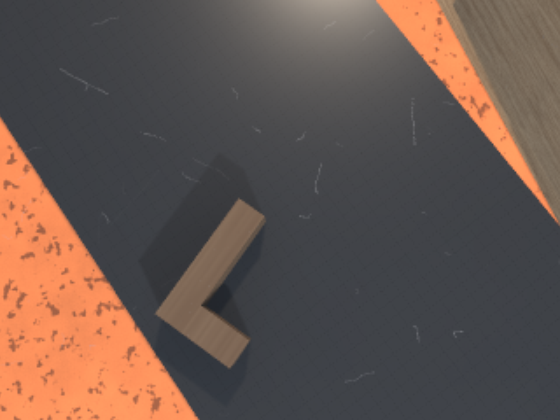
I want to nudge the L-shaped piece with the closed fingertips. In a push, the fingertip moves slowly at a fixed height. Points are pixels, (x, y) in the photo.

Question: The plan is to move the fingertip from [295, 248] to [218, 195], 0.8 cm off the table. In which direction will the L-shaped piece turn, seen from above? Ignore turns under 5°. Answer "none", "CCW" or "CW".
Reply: CCW
